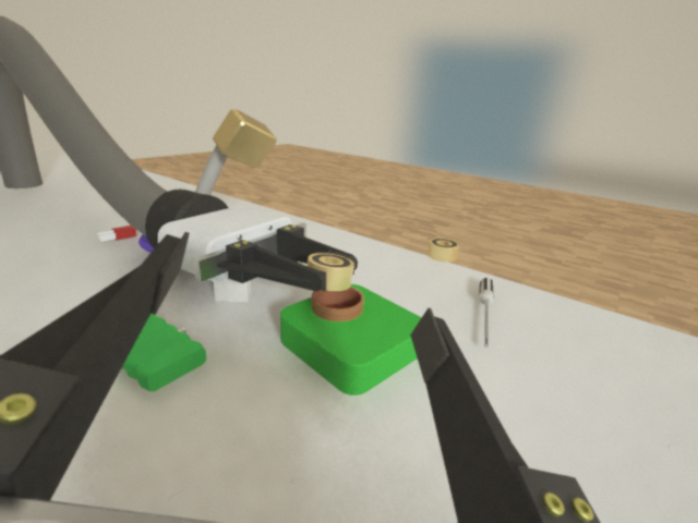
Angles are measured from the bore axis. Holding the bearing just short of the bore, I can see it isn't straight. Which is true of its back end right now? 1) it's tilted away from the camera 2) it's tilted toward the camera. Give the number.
1
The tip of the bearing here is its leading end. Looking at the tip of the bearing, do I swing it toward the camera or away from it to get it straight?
Away
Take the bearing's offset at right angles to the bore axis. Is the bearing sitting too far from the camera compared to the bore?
Yes
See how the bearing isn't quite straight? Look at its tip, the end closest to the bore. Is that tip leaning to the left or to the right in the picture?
Left
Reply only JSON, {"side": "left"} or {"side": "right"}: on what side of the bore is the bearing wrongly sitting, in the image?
{"side": "left"}
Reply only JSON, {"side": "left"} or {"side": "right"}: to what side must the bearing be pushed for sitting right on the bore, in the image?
{"side": "right"}
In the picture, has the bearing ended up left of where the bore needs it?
Yes
